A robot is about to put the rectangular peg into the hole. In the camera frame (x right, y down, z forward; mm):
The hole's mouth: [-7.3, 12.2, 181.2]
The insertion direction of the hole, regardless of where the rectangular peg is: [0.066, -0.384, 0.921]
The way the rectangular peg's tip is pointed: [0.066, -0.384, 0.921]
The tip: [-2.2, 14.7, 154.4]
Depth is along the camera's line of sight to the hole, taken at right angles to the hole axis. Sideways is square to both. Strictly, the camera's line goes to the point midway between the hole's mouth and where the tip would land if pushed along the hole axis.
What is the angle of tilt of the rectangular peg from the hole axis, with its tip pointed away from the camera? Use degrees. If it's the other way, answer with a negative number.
0.0
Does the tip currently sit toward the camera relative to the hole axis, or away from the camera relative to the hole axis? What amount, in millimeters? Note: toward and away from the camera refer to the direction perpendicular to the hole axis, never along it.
9.2 mm toward
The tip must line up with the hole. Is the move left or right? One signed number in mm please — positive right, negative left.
-5.2
